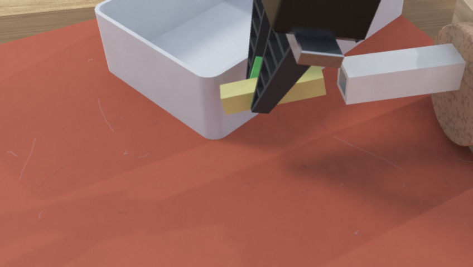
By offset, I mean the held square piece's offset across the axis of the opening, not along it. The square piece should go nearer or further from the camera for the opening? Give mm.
Further, 4 mm.
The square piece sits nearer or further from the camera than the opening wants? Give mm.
Nearer, 4 mm.
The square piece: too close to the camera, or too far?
Too close
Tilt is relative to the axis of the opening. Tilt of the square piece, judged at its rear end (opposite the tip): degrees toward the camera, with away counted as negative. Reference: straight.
-10°
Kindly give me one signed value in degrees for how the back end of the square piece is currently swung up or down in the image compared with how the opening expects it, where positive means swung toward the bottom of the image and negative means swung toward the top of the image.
+4°
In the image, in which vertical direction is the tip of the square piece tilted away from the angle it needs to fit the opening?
Up
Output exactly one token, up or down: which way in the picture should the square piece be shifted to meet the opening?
down
